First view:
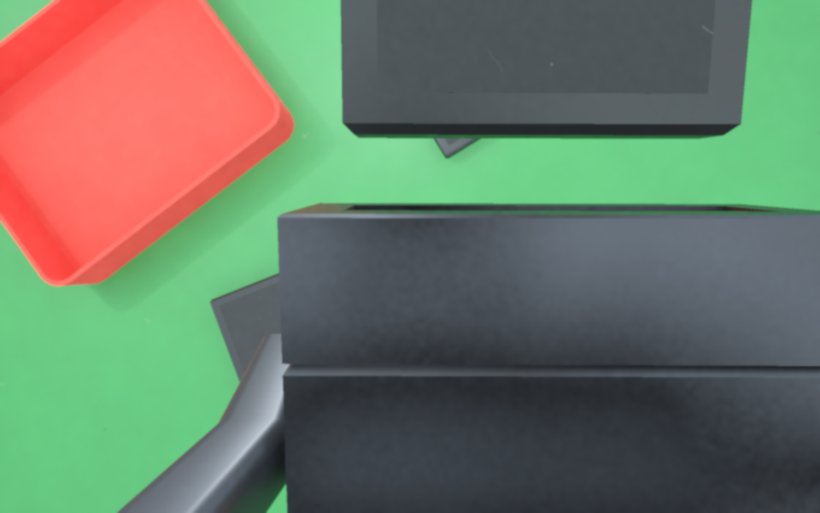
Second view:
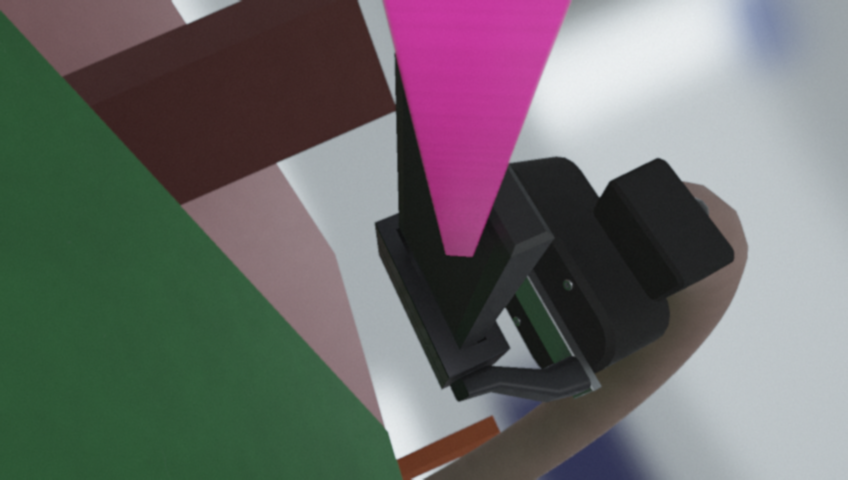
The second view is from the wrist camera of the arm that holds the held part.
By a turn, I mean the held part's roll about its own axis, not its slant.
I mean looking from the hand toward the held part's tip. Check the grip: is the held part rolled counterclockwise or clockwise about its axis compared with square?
Counterclockwise
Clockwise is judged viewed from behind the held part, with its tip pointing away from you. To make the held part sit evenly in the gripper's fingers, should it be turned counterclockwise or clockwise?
Clockwise
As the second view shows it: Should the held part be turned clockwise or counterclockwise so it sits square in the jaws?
Clockwise
